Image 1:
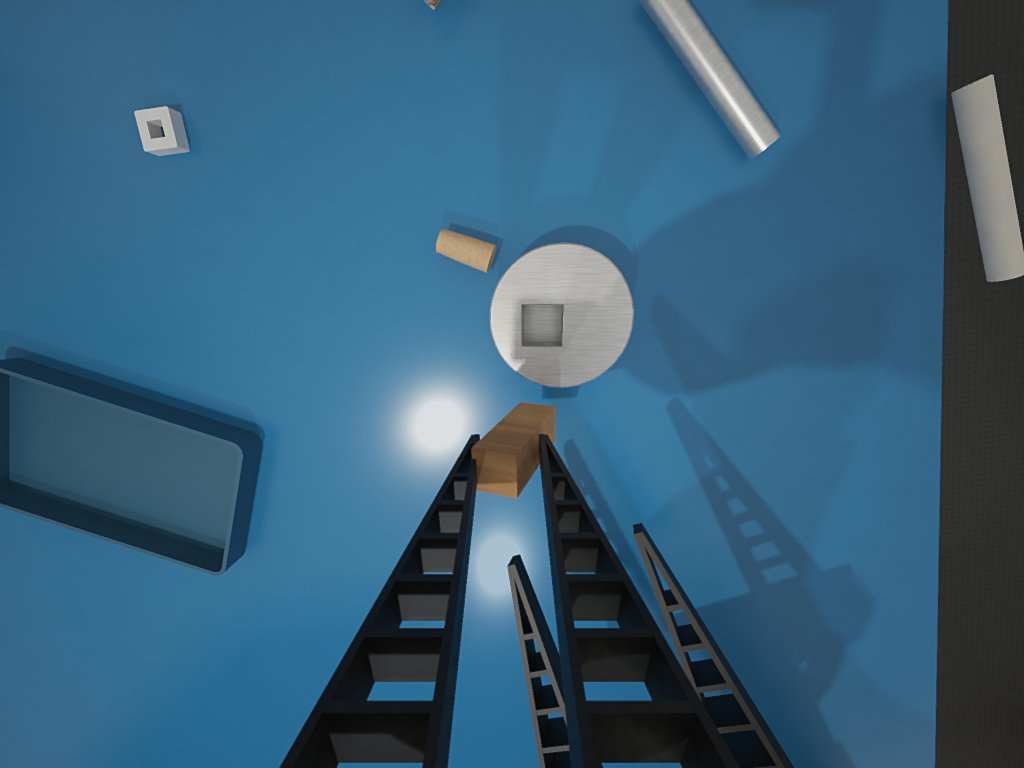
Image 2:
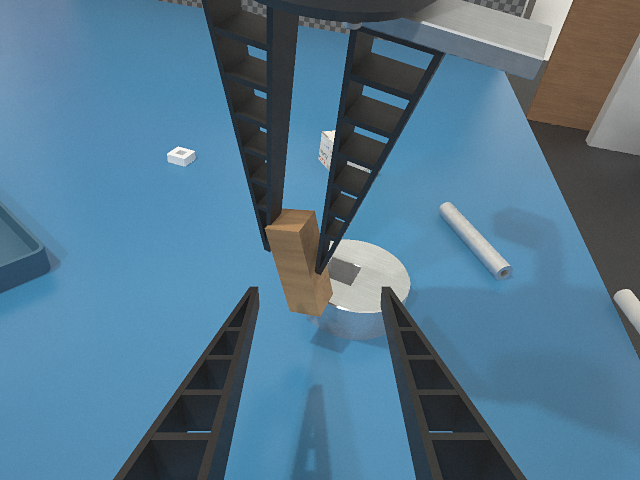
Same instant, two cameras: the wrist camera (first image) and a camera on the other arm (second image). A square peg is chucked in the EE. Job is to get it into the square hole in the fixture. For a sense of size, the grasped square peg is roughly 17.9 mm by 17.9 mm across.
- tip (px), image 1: (537, 421)
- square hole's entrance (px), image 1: (542, 325)
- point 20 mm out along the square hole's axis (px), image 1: (541, 330)
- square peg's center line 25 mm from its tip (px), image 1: (519, 442)
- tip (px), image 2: (311, 302)
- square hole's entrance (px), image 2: (341, 270)
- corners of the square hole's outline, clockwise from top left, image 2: (332, 256), (361, 267), (350, 285), (320, 274)
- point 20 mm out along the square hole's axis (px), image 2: (346, 245)
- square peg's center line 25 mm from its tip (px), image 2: (302, 266)
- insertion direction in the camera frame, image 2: [-0.12, 0.80, 0.59]
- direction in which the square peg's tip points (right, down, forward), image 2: [0.18, 0.81, 0.56]
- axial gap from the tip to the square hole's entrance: 10.3 mm
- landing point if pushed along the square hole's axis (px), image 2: (309, 315)
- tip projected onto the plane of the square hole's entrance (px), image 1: (537, 415)

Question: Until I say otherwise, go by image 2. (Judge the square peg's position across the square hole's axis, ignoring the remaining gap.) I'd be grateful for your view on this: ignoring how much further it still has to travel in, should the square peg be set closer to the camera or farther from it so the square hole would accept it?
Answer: farther

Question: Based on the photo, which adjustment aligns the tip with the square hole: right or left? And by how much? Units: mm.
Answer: 13.7 mm right

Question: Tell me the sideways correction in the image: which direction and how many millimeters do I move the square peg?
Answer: Right, 13.7 mm
